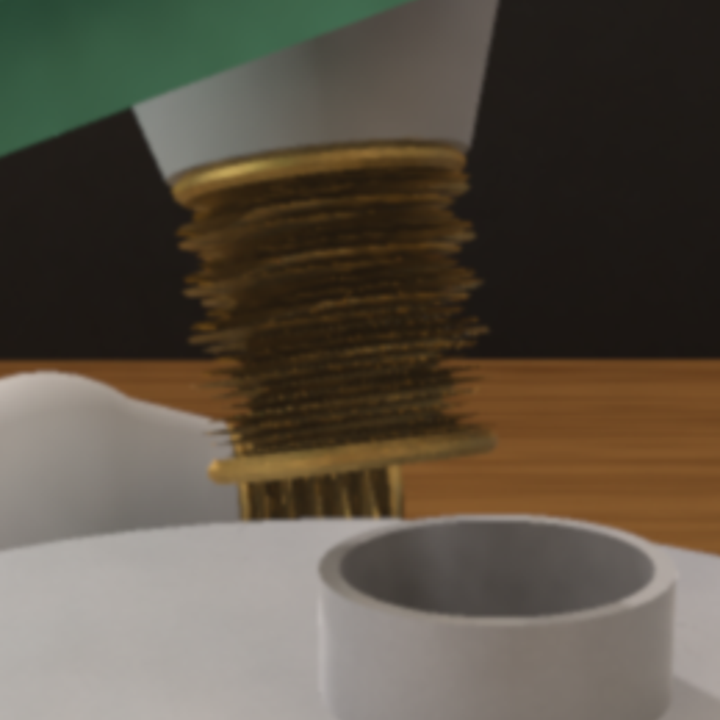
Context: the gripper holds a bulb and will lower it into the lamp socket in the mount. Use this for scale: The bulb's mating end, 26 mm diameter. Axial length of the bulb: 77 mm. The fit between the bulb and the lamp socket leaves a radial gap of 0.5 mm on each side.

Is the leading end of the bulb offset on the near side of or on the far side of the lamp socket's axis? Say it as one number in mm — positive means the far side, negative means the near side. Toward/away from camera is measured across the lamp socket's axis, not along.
4
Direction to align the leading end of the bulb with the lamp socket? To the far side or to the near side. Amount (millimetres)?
Near side, 4 mm
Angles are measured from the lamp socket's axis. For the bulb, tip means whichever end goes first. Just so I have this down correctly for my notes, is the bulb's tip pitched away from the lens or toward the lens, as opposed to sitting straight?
Toward
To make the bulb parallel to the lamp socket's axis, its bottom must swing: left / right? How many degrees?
Left, 6°
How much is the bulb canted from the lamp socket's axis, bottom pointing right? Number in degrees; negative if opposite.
6
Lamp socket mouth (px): (496, 565)
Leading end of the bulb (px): (354, 468)
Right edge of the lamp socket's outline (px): (654, 564)
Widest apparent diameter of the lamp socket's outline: 316 px
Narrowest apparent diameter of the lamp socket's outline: 98 px
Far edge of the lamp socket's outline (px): (491, 520)
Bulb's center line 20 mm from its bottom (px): (326, 236)
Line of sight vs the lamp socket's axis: 72°
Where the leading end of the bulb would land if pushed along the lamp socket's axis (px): (355, 552)
